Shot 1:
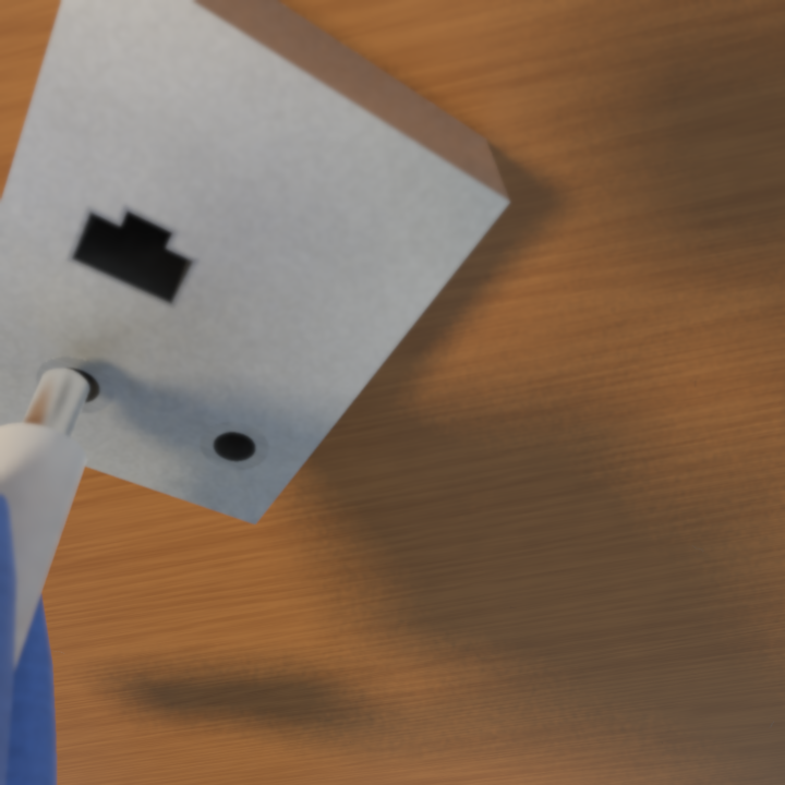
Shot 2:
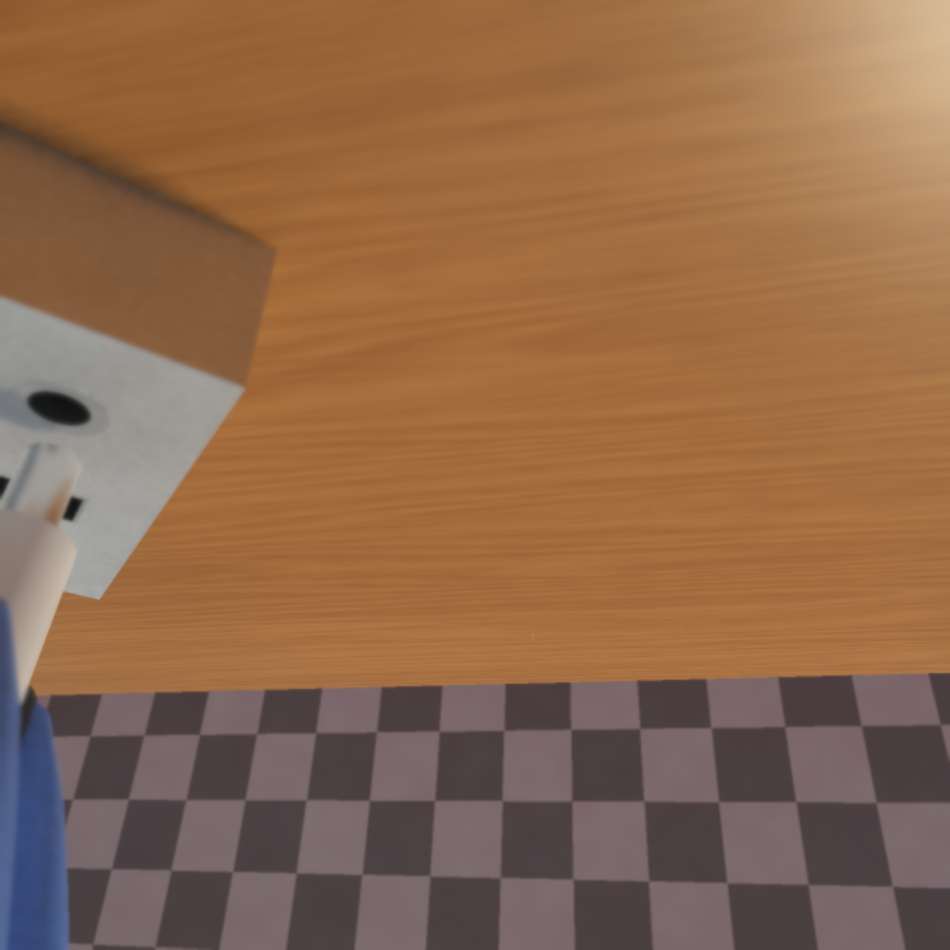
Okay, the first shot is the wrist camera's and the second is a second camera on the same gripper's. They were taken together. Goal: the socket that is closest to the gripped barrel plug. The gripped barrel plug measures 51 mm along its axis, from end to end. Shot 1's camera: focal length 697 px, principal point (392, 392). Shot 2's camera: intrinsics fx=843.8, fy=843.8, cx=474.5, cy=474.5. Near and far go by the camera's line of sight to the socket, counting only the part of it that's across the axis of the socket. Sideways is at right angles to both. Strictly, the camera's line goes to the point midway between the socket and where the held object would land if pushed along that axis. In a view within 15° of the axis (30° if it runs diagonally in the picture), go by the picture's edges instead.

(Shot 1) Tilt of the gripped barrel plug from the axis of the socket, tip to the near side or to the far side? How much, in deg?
near side, 9 degrees
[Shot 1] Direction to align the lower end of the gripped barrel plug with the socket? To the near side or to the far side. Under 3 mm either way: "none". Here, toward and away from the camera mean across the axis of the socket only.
far side
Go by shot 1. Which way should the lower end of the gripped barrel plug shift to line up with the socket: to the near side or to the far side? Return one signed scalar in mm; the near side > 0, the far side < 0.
-4
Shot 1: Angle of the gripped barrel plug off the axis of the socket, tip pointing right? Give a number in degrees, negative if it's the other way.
-3
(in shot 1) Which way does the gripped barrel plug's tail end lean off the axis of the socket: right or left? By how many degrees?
right, 3 degrees
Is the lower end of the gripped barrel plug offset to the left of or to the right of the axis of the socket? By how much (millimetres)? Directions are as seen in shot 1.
left, 1 mm
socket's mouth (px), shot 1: (75, 385)
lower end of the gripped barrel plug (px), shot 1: (68, 378)
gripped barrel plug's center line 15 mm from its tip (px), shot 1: (27, 480)
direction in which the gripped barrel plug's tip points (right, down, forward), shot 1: [0.00, -0.76, 0.65]
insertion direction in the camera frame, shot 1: [-0.04, -0.65, 0.76]
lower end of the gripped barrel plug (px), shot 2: (55, 454)
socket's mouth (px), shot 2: (59, 408)
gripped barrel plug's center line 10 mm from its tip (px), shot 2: (21, 533)
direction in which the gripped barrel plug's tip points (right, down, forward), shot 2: [0.00, -0.76, 0.65]
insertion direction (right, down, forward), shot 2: [0.04, -0.85, 0.52]
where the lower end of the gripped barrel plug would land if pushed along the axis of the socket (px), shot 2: (64, 429)
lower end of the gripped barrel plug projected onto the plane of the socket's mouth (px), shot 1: (75, 363)
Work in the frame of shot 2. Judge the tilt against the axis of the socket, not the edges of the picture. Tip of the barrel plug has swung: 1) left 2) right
2
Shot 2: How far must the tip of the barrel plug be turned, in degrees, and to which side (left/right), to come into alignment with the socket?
3 degrees, left
